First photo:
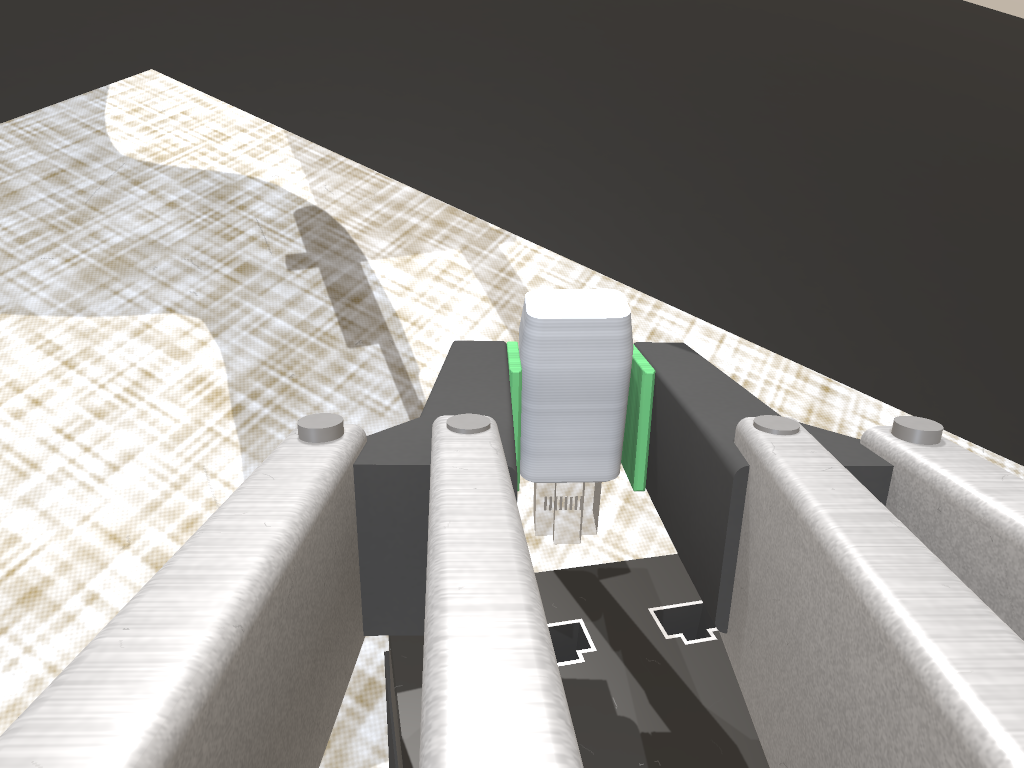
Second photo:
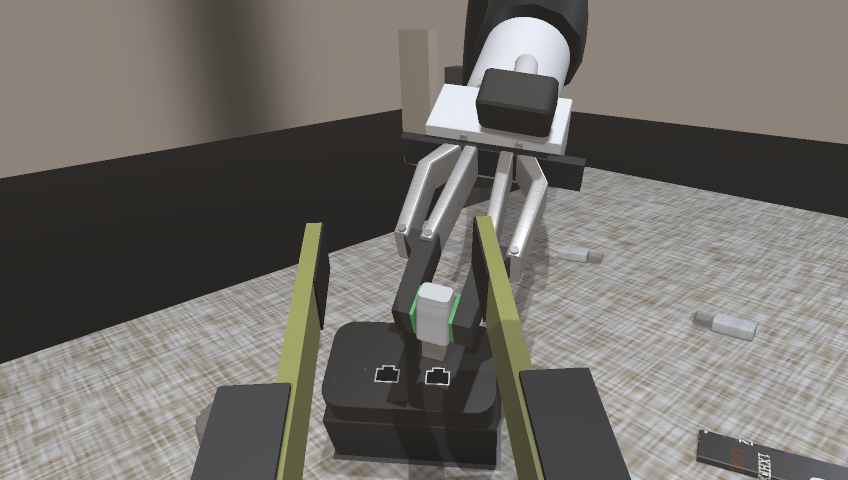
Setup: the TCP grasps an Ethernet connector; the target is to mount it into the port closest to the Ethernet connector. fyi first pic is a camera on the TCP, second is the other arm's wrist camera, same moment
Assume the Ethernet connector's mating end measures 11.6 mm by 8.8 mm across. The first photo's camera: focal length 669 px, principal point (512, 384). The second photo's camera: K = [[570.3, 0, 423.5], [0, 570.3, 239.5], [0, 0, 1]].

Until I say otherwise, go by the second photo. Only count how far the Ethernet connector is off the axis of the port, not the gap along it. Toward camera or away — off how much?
2 mm toward the camera.

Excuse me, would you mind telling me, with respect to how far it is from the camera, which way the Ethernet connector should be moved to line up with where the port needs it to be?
Farther from the camera

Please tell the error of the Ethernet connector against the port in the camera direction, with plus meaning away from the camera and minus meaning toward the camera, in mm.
-2 mm

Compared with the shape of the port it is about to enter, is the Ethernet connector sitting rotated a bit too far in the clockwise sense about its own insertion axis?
Yes

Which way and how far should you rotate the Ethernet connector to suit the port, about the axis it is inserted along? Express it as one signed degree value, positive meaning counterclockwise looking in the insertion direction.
+12.6°

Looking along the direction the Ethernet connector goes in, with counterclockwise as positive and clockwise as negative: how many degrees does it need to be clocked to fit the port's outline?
12.6°

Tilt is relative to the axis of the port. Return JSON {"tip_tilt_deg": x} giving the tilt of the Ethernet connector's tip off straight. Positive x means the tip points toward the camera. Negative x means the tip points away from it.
{"tip_tilt_deg": 5.6}

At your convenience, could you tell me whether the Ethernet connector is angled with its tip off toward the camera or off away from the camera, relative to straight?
Toward

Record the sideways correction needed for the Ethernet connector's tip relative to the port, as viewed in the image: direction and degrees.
Right, 5.7°

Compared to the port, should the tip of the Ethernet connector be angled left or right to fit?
Right.
